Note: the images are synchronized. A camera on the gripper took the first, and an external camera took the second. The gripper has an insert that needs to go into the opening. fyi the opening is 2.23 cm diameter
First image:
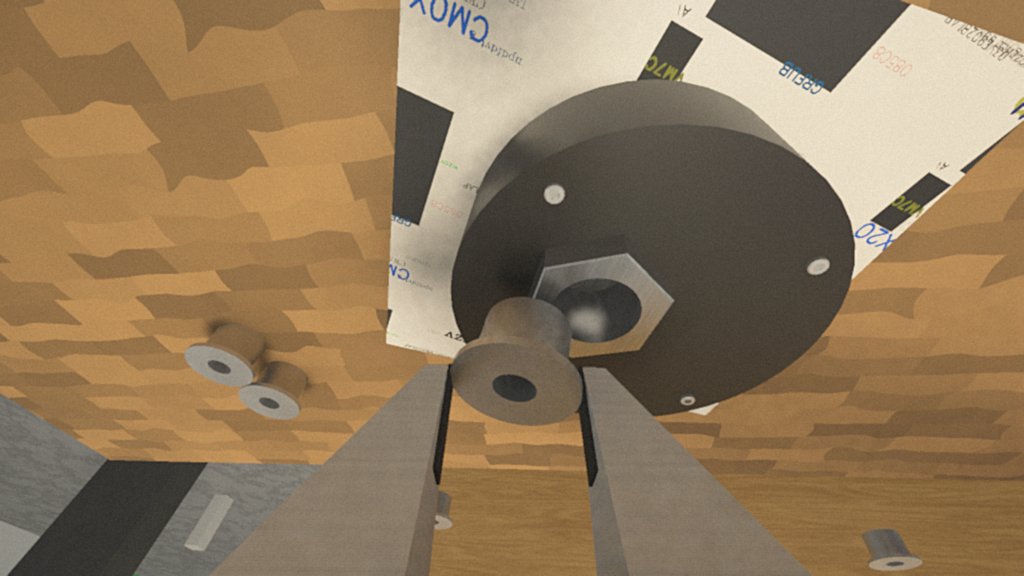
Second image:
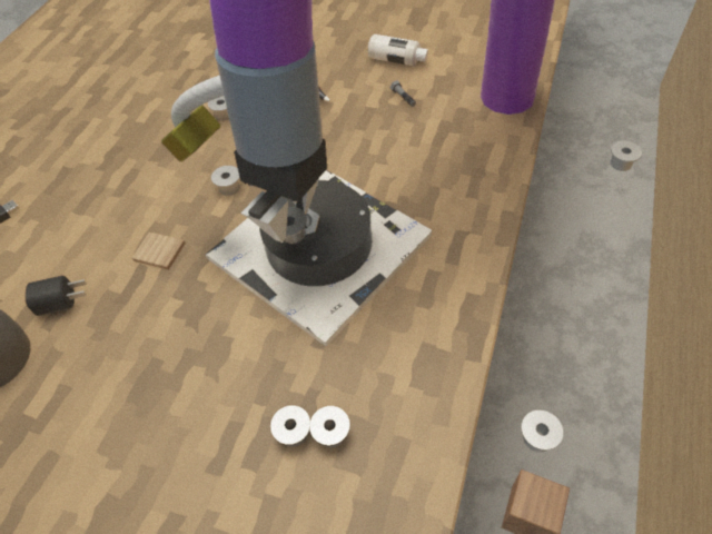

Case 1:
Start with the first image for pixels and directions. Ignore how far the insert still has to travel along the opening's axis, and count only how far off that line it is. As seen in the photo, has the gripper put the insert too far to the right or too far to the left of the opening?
It has put it too far to the left.

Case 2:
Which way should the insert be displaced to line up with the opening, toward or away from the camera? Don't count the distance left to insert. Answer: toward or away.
toward

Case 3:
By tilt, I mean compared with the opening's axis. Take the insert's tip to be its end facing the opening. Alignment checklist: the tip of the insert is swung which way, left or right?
right
